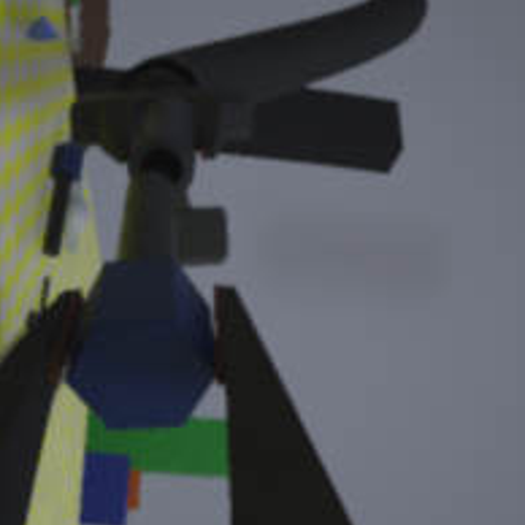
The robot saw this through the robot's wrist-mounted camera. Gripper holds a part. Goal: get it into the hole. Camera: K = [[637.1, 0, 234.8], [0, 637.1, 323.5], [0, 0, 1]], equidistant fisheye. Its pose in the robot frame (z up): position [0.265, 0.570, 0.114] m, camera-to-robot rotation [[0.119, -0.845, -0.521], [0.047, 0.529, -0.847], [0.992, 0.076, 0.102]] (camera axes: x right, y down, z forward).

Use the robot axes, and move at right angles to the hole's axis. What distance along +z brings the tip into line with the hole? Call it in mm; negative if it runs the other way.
2
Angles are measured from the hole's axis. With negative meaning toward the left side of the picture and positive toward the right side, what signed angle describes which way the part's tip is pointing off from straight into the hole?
-3°
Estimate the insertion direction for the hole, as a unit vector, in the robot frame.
[0.00, -1.00, 0.01]
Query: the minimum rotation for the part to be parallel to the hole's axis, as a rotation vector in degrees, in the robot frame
[-3, 0, 0]
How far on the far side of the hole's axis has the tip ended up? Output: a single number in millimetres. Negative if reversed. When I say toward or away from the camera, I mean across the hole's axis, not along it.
1
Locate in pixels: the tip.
[150, 193]
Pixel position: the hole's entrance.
[161, 168]
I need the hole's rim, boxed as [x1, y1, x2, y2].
[139, 147, 183, 189]
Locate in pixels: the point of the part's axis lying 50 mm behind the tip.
[146, 261]
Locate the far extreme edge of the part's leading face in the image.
[145, 215]
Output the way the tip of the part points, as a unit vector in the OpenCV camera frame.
[-0.10, -0.53, 0.84]
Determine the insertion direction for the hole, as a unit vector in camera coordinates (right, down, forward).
[-0.04, -0.53, 0.85]
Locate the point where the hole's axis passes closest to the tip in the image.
[156, 191]
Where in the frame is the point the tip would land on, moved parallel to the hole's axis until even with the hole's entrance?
[155, 170]
